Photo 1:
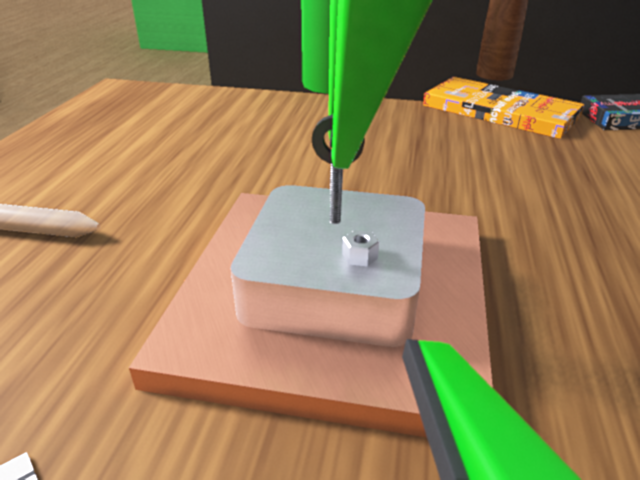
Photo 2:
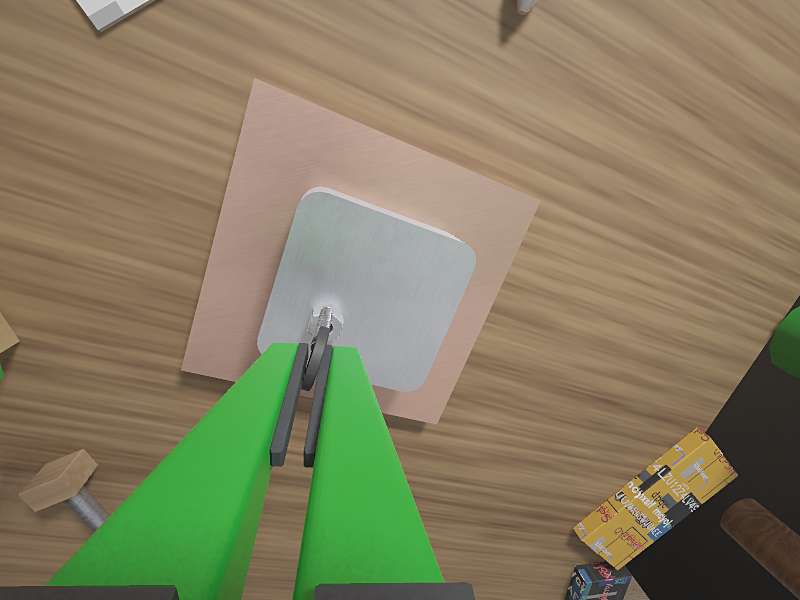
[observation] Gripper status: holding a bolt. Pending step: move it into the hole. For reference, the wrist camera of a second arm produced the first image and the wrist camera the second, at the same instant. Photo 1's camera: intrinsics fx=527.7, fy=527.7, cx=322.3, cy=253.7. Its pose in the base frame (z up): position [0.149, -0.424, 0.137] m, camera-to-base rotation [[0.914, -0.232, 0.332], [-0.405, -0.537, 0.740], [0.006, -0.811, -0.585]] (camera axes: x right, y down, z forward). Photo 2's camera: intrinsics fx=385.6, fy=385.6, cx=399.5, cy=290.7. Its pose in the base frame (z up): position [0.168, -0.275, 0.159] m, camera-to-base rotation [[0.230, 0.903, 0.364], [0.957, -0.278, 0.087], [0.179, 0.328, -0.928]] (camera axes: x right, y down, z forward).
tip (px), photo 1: (335, 221)
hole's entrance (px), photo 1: (361, 238)
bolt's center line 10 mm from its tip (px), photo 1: (336, 196)
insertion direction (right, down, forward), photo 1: [-0.01, 0.81, 0.58]
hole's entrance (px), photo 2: (325, 328)
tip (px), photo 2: (326, 311)
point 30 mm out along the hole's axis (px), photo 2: (325, 373)
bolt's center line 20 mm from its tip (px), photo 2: (319, 339)
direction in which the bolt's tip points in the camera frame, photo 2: [-0.09, -0.32, 0.94]
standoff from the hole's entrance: 7.7 mm
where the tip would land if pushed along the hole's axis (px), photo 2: (326, 303)
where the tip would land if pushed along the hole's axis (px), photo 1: (334, 240)
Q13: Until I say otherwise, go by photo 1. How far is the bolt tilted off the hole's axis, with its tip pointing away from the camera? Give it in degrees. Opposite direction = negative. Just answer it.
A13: 5.3
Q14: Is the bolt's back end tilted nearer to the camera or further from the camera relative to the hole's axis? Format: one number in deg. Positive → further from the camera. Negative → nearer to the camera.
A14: -5.3
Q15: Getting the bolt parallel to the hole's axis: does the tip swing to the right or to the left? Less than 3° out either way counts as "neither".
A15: neither
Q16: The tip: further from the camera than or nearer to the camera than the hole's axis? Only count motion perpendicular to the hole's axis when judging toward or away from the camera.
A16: nearer
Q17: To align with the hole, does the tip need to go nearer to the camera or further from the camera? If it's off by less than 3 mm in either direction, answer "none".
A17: none
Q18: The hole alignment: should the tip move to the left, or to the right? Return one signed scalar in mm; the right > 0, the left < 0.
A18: 9.1
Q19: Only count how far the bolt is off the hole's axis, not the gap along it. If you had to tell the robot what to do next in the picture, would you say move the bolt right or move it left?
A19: I'd say move it right.
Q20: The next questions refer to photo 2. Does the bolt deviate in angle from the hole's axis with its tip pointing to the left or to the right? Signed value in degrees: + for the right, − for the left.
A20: 5.4
